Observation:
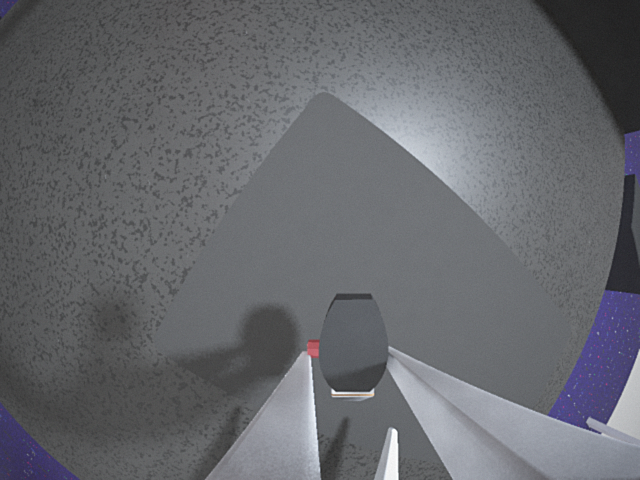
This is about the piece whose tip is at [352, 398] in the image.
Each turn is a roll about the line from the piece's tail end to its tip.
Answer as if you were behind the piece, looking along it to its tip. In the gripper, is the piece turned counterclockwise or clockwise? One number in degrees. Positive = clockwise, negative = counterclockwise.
10
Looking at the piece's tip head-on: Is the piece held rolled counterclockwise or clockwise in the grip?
Counterclockwise
